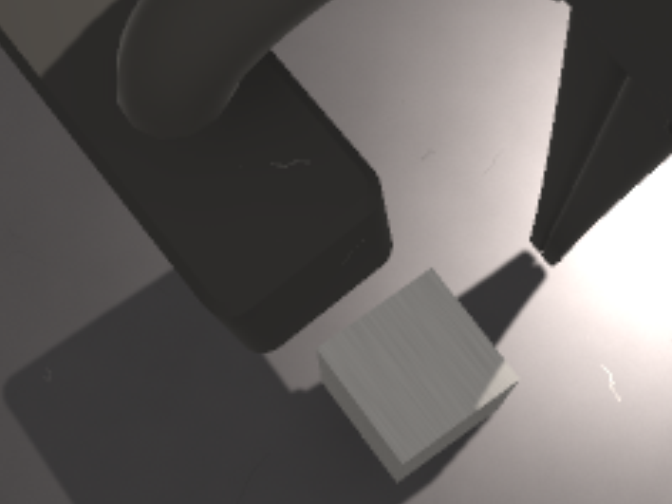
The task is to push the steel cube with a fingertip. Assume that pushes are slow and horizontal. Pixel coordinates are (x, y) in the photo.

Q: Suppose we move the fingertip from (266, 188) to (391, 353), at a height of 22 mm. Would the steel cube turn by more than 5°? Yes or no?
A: No
